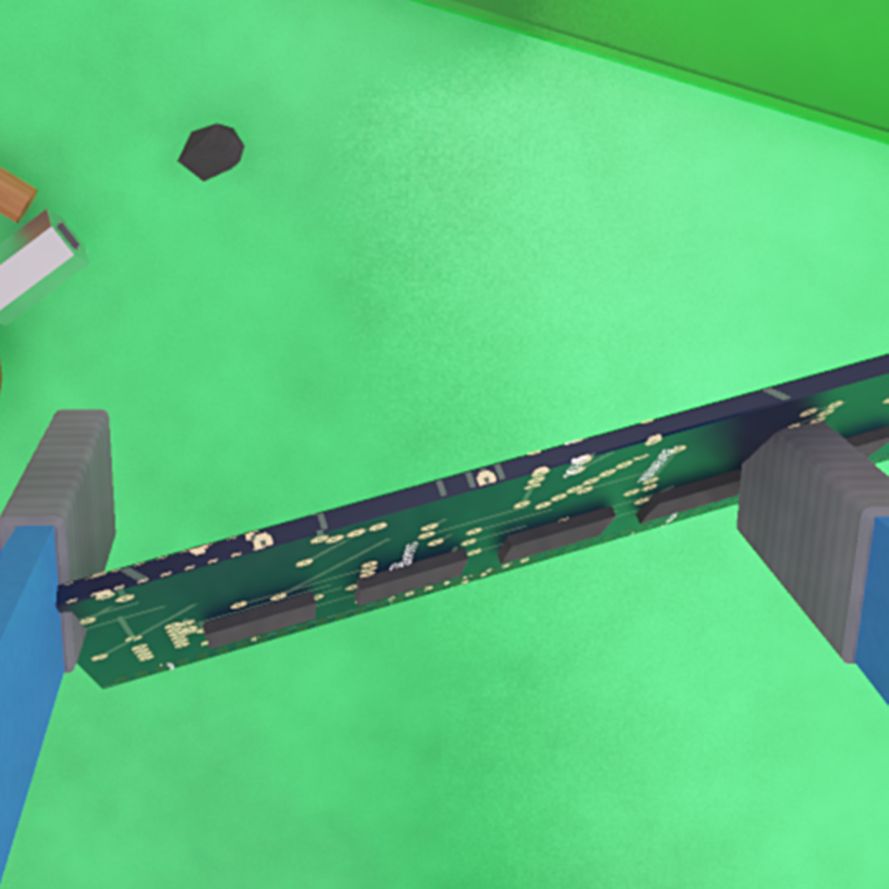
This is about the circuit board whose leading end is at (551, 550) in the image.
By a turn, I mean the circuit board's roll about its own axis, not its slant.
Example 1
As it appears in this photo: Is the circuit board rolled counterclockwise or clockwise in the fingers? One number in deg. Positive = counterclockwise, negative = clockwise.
15
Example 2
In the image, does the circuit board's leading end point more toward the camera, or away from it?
away
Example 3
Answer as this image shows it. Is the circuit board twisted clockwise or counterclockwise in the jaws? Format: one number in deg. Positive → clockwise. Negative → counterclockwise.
-15
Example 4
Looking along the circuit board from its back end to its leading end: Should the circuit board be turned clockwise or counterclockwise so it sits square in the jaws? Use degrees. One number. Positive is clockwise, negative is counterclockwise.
15
